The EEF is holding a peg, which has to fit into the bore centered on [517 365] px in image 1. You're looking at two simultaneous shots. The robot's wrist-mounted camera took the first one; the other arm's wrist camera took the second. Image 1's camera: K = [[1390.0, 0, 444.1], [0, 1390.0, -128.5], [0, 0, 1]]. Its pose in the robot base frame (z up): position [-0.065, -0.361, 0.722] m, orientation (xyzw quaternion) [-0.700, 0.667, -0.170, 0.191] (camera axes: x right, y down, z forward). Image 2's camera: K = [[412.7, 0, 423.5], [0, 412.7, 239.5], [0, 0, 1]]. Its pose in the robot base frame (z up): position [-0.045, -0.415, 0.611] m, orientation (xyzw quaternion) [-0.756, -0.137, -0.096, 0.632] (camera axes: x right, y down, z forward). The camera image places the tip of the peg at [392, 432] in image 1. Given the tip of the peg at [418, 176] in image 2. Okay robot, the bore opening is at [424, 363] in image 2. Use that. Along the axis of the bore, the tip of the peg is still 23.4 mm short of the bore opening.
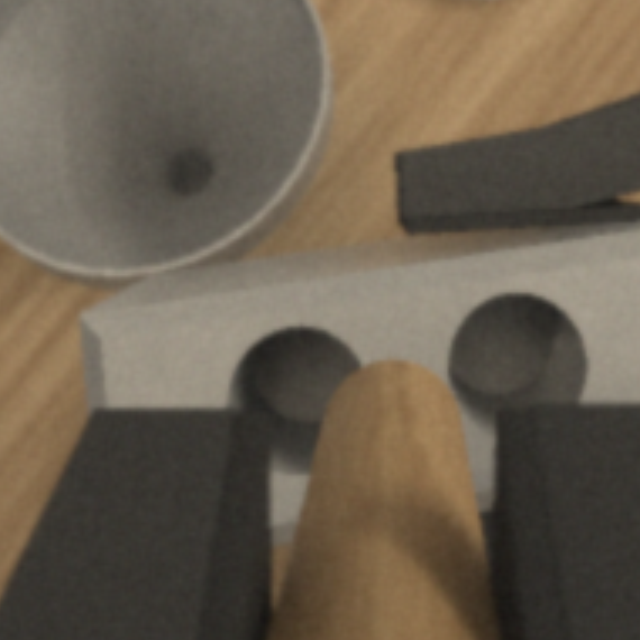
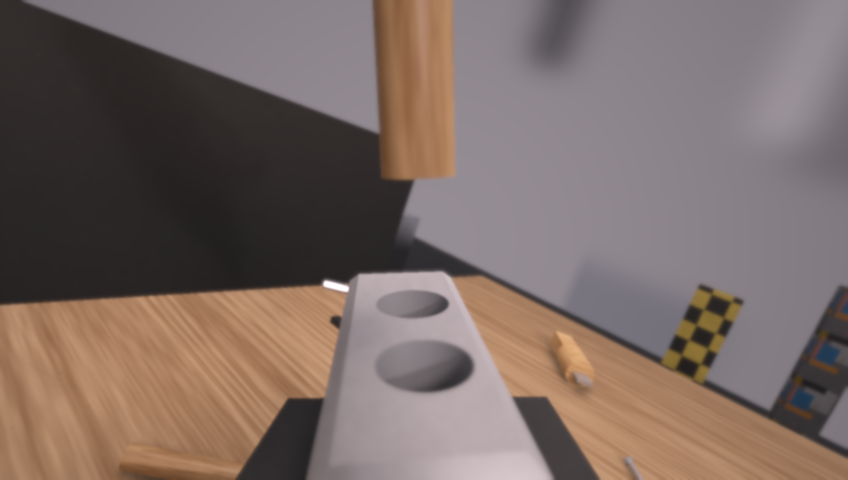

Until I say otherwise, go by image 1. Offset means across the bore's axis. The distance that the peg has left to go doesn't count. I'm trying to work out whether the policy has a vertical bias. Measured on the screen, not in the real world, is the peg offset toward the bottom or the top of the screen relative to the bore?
Bottom
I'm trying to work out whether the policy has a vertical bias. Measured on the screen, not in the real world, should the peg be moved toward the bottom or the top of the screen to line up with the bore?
Top
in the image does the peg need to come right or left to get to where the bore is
right
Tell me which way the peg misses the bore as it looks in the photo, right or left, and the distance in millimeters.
Left, 11.8 millimeters
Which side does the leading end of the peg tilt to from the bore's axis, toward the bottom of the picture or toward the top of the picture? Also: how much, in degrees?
up, 2 degrees
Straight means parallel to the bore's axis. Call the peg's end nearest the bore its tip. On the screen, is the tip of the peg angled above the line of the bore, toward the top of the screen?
Yes
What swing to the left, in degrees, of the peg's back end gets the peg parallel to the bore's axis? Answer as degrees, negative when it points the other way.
-1
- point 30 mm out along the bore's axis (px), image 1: [556, 429]
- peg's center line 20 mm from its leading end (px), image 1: [389, 507]
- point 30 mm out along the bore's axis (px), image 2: [424, 127]
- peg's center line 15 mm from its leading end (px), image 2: [414, 66]
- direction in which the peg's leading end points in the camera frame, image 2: [0.03, 0.97, 0.22]
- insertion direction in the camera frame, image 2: [0.00, 0.97, 0.24]
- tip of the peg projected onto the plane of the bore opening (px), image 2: [418, 323]
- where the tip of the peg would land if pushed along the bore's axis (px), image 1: [391, 381]
